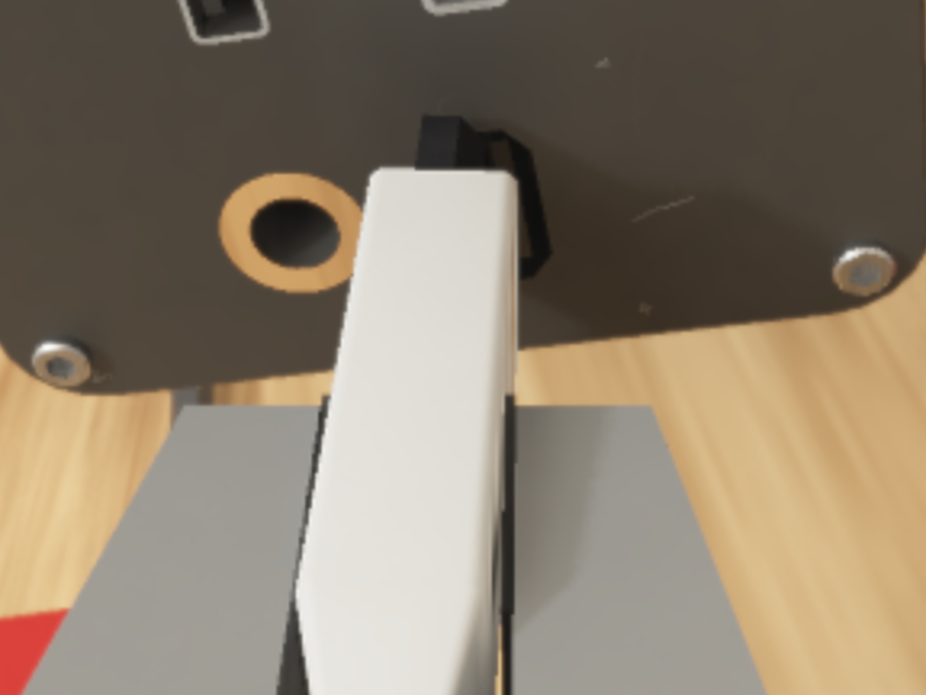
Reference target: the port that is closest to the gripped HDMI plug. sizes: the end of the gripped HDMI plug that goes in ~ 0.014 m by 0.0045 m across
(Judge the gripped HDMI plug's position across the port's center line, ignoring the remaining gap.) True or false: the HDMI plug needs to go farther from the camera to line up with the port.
True
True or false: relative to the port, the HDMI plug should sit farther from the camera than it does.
True
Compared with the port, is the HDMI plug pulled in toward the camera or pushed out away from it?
Pulled in
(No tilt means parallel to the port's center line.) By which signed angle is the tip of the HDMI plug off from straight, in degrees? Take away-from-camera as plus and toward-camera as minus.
-2°
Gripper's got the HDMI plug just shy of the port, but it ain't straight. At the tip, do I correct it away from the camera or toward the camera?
Away
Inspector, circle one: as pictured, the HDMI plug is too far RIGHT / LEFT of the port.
Left
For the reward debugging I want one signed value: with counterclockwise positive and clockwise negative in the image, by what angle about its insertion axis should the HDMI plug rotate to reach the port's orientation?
10°
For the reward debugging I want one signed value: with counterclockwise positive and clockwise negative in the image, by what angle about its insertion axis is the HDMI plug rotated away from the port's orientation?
-10°
